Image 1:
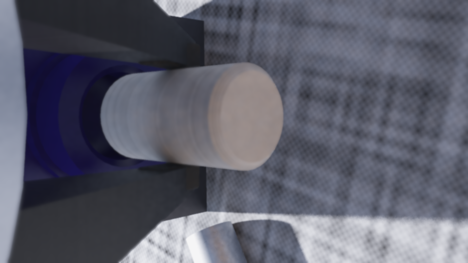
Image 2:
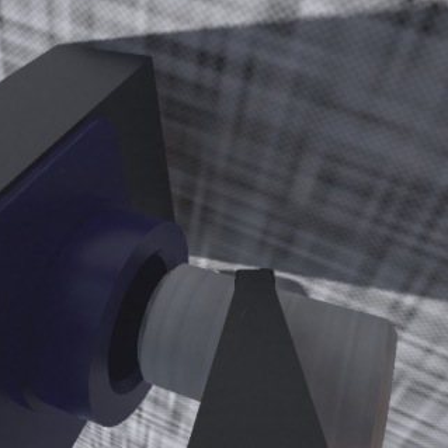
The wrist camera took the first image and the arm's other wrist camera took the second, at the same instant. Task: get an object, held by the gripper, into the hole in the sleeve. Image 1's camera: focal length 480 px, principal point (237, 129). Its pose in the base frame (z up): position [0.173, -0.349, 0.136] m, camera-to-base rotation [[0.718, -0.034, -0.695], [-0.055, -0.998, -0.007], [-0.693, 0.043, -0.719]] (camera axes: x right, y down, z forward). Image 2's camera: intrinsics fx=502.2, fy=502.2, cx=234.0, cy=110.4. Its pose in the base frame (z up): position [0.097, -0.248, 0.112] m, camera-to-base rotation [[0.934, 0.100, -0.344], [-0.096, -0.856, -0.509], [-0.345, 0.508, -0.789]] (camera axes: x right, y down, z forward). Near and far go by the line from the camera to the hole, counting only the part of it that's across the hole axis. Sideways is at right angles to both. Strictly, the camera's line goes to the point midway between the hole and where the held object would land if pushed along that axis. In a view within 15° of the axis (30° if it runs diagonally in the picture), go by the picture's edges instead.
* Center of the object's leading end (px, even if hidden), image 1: (135, 116)
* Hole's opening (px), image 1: (126, 116)
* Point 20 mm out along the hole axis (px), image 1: (166, 116)
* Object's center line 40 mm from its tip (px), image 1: (226, 116)
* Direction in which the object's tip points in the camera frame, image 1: [-0.72, -0.02, 0.70]
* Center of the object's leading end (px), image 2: (162, 318)
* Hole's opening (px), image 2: (147, 318)
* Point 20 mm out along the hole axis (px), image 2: (229, 344)
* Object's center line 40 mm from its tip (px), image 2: (340, 375)
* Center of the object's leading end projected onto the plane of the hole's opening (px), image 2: (149, 314)
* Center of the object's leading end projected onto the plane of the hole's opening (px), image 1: (128, 116)

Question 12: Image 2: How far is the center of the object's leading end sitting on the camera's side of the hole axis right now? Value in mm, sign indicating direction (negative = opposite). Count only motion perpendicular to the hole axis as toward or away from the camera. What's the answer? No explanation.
-0.5

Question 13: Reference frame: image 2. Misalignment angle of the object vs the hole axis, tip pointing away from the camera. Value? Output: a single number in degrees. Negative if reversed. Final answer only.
0

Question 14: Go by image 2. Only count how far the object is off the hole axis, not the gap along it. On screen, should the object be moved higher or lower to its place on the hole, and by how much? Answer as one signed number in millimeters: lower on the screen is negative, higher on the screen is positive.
-0.9 mm

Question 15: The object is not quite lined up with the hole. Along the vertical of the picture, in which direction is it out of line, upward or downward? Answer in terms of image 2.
Upward
